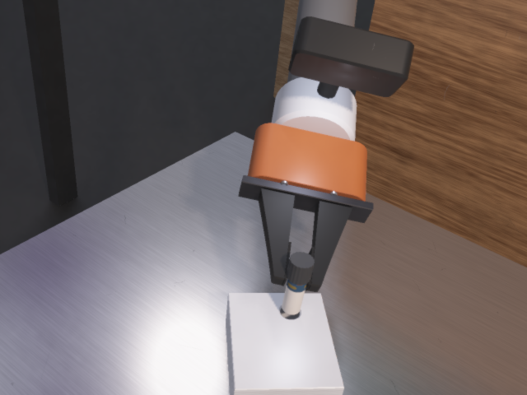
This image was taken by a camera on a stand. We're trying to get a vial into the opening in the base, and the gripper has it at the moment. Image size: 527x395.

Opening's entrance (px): (290, 311)
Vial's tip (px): (290, 308)
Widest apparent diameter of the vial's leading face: 17 px
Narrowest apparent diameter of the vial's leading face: 12 px
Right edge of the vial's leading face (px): (299, 310)
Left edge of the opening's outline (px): (280, 309)
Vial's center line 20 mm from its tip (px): (296, 286)
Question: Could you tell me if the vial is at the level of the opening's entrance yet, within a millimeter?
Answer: No
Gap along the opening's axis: 4.0 mm
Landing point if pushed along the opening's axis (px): (290, 313)
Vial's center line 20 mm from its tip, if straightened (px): (295, 285)
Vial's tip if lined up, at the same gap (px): (290, 306)
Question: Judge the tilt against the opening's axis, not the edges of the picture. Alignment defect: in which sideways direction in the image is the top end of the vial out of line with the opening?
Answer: Right
